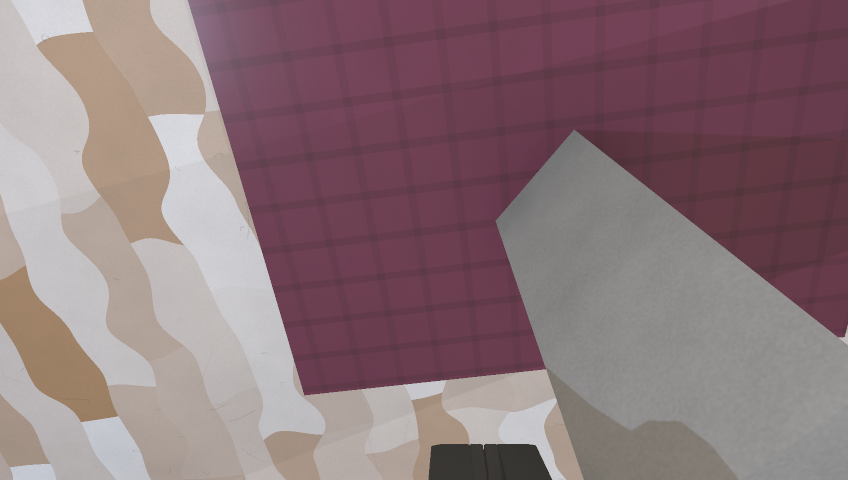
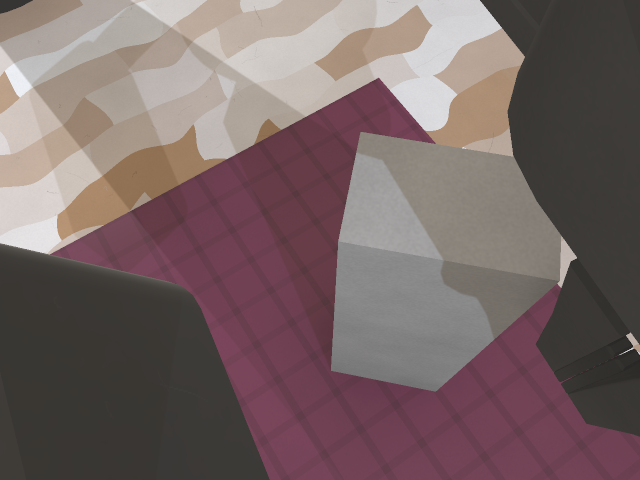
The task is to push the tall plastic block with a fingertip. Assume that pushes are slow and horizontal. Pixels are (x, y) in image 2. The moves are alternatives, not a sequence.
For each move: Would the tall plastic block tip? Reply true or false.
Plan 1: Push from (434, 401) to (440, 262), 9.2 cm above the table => true
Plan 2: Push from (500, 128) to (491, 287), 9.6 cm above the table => true
